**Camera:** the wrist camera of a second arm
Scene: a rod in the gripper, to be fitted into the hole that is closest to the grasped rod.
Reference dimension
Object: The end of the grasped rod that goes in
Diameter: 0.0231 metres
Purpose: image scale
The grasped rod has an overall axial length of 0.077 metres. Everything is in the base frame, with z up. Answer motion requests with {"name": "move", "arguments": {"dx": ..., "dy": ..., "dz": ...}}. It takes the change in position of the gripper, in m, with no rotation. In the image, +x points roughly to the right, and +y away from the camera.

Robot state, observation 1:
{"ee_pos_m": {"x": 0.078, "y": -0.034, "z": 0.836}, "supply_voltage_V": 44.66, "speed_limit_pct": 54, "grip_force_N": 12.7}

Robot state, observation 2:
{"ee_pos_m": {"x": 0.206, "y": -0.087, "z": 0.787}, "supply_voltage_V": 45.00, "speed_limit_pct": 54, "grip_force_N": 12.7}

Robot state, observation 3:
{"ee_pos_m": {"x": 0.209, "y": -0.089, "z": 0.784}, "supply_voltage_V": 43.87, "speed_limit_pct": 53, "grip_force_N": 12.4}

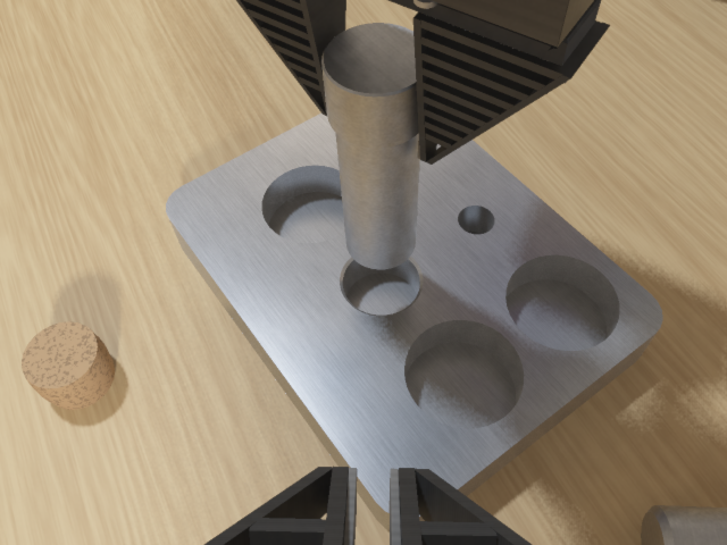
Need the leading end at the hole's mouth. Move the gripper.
{"name": "move", "arguments": {"dx": 0.000, "dy": 0.000, "dz": -0.022}}
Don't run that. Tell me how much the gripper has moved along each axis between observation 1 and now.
{"x": 0.131, "y": -0.055, "z": -0.052}
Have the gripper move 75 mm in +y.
{"name": "move", "arguments": {"dx": 0.000, "dy": 0.075, "dz": 0.000}}
